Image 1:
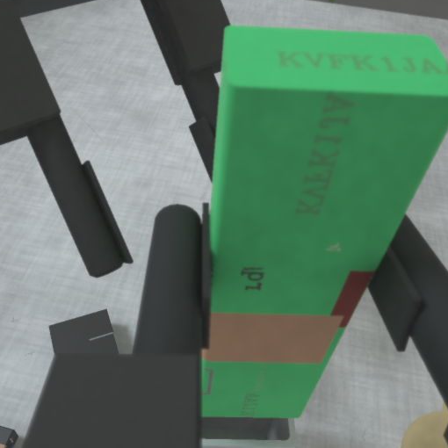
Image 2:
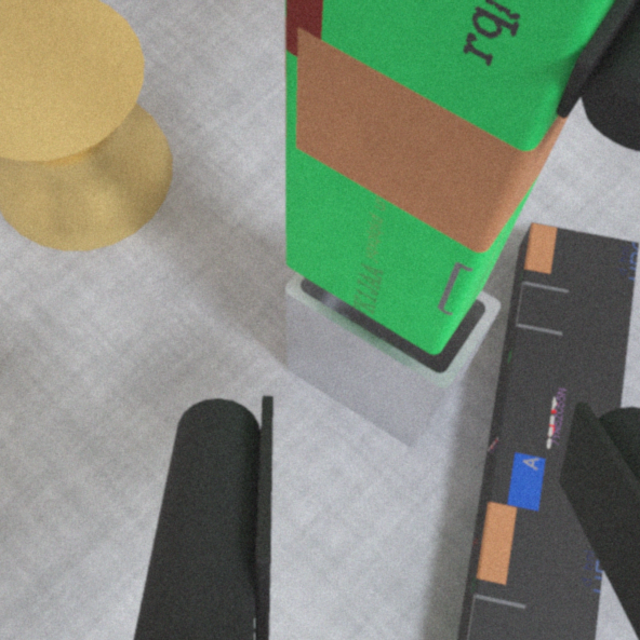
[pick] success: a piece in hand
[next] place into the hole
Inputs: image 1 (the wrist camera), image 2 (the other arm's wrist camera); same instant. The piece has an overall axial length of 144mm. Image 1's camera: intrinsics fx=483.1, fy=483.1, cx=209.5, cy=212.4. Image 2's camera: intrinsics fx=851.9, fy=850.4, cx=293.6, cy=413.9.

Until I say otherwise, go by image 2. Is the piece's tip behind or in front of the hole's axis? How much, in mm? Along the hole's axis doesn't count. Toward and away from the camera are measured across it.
In front, 2.1 mm
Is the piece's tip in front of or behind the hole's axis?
In front
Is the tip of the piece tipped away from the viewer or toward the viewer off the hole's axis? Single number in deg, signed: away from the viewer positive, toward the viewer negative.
0.1
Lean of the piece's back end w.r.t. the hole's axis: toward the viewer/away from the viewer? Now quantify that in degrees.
Toward, 0.1°
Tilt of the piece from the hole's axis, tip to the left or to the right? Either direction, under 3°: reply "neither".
neither
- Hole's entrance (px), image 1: (238, 412)
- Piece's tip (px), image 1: (247, 390)
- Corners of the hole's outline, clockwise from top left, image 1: (189, 385), (284, 387), (290, 440), (188, 438)
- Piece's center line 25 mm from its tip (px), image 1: (255, 361)
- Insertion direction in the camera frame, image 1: [-0.07, 0.68, 0.73]
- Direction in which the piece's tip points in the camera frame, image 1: [-0.05, 0.68, 0.73]
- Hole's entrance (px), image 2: (392, 297)
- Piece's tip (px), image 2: (383, 273)
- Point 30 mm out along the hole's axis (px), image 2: (408, 234)
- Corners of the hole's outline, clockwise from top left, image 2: (345, 221), (489, 306), (442, 376), (296, 287)
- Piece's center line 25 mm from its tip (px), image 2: (397, 216)
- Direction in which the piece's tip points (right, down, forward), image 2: [-0.01, 0.30, 0.96]
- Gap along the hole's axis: 14.8 mm
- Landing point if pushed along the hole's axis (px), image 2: (377, 301)
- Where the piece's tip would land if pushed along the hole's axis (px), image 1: (243, 404)
